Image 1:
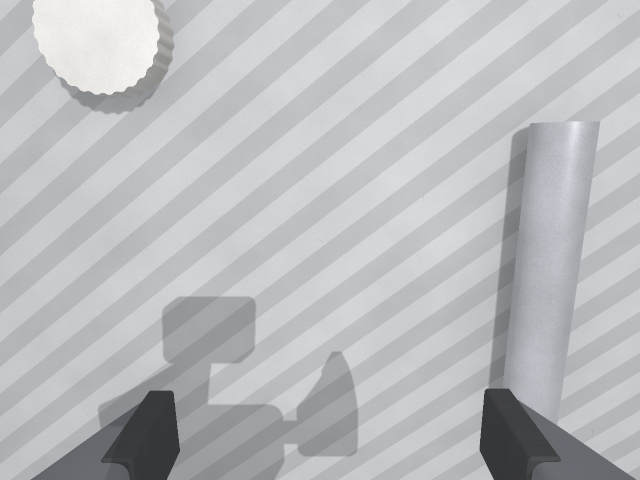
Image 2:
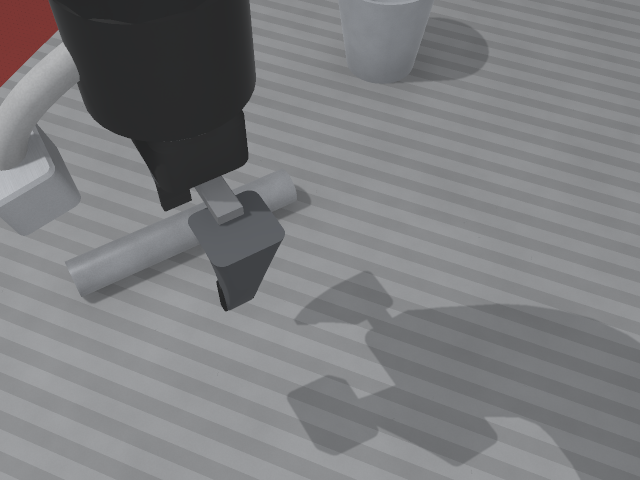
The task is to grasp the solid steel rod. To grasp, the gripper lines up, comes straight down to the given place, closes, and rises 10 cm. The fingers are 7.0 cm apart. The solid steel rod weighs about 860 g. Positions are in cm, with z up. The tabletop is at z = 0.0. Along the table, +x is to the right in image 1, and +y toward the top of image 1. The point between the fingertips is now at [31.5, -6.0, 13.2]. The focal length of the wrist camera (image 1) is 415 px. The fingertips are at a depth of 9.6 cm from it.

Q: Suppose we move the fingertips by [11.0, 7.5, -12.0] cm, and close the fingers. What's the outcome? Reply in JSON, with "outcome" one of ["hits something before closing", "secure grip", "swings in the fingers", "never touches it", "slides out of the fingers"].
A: {"outcome": "swings in the fingers"}

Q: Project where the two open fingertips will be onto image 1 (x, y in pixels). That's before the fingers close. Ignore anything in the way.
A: [487, 113] and [639, 111]

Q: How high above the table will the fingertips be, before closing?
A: 1.2 cm

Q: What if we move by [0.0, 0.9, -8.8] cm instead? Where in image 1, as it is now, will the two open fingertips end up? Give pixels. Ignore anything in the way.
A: [246, 268] and [408, 266]

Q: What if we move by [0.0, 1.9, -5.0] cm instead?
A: [224, 275] and [432, 273]
